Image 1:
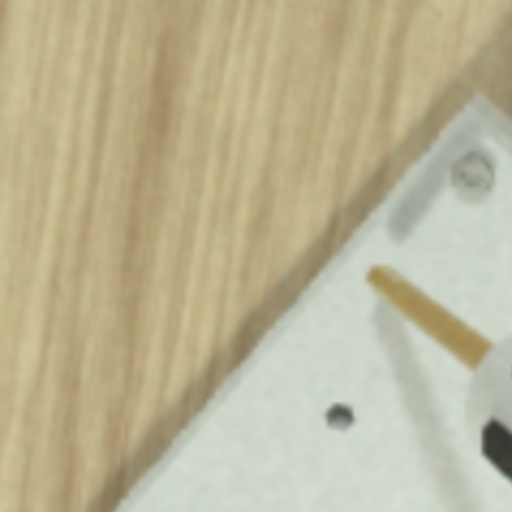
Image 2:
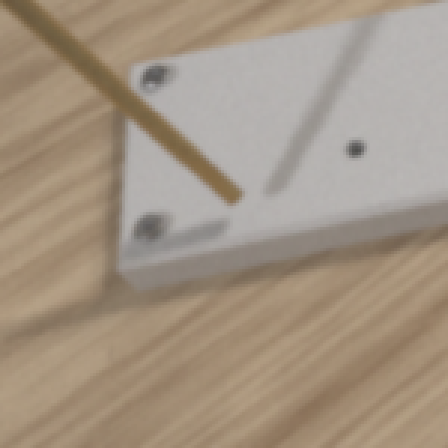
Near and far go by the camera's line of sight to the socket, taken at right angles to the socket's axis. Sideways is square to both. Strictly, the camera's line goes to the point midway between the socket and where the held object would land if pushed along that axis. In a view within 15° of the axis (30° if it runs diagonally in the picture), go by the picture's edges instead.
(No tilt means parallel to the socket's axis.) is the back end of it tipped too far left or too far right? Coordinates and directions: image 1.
right

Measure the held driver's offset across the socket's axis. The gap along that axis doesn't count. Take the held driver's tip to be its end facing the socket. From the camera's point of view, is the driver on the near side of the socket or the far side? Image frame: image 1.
The near side.

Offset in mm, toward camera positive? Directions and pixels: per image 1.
19 mm

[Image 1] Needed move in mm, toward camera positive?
-19 mm

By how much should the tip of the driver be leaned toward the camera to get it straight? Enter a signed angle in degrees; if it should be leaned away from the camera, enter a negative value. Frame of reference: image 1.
18°
